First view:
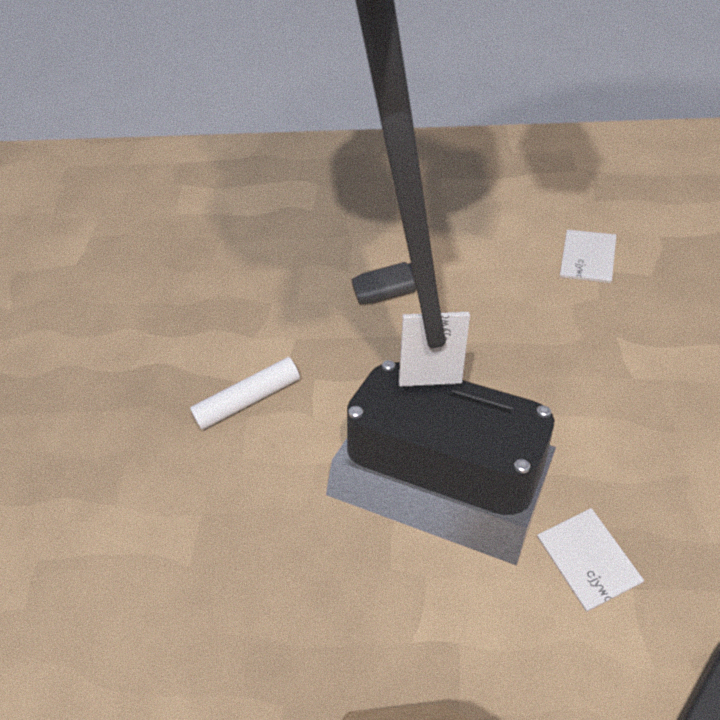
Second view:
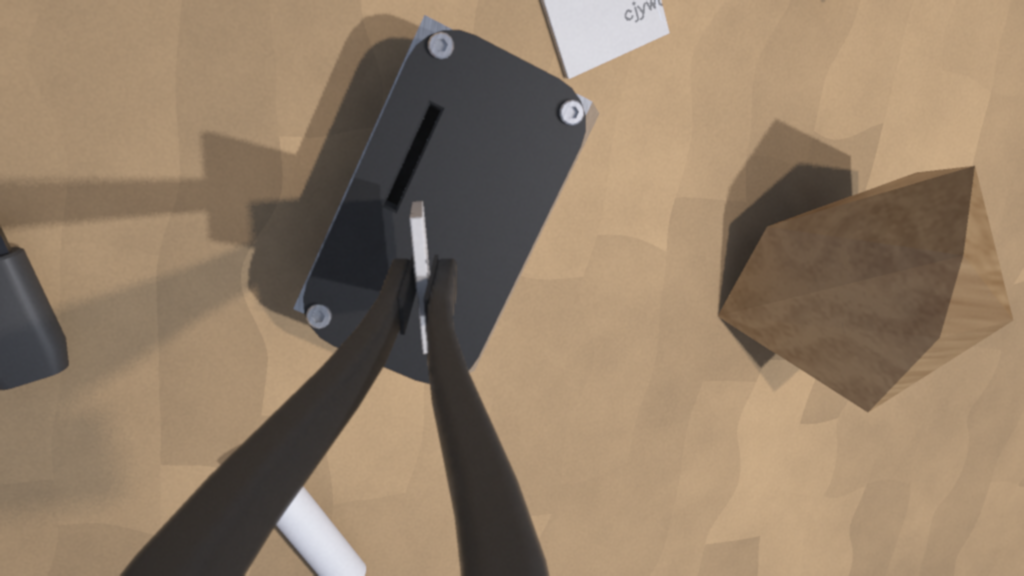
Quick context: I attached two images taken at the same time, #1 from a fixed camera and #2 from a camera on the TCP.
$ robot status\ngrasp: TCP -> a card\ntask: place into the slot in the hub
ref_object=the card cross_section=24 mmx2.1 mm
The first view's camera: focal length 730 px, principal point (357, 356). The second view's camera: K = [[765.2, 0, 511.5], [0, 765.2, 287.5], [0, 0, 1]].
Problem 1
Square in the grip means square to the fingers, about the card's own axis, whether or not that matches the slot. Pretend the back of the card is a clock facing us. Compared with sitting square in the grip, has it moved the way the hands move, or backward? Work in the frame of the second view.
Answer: It has moved backward, 4°.

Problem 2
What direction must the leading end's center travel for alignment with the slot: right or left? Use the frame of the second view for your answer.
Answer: left

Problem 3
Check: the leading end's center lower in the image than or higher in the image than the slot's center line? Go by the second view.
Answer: lower

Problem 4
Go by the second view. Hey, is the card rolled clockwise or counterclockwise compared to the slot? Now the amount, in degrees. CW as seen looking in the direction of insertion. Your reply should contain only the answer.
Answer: counterclockwise, 30°

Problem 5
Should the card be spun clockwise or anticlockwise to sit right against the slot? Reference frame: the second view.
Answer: clockwise

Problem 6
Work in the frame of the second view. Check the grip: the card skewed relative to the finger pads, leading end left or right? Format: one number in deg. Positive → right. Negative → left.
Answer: -6

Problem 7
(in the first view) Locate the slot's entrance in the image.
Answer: (480, 401)

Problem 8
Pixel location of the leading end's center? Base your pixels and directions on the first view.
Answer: (430, 383)

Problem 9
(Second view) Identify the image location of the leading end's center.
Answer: (423, 257)

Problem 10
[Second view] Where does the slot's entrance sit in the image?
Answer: (412, 157)

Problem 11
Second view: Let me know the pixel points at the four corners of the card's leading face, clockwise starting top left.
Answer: (412, 201), (422, 201), (433, 311), (423, 312)

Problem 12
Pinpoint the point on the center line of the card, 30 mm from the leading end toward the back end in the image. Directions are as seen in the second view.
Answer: (422, 284)

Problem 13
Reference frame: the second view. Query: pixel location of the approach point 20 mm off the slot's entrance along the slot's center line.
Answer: (410, 160)

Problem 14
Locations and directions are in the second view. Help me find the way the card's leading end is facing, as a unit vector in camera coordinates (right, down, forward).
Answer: [-0.11, -0.20, 0.97]

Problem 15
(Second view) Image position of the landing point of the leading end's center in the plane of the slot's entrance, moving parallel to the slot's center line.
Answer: (423, 249)

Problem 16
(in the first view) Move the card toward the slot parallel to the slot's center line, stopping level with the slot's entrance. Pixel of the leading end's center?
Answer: (428, 404)

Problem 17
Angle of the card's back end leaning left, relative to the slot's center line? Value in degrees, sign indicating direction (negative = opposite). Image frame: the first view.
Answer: 0
